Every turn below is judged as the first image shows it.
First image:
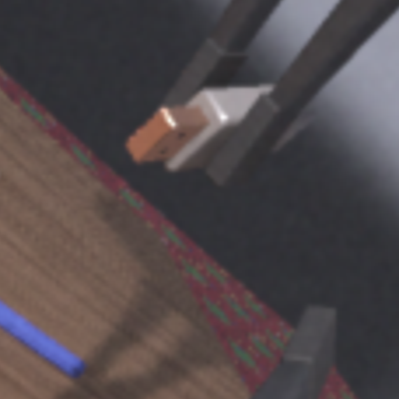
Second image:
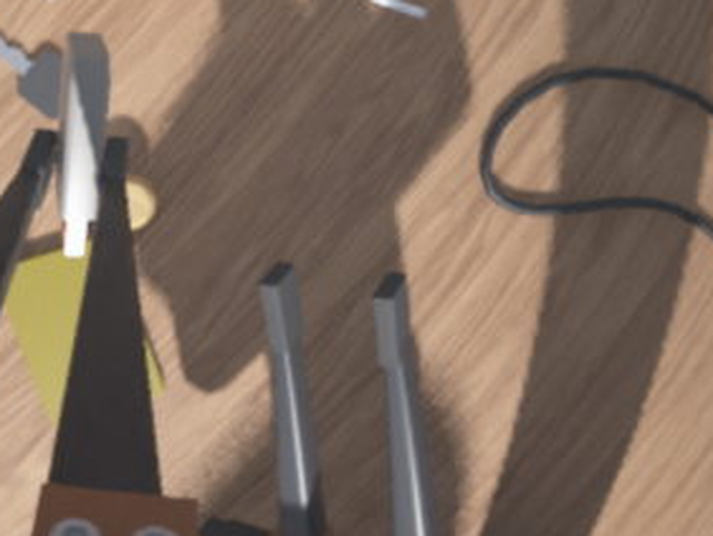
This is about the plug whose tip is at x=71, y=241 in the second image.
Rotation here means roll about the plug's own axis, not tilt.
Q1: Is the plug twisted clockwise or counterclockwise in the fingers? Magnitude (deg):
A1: clockwise, 13°
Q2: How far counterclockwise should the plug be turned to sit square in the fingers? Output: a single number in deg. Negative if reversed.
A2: 13
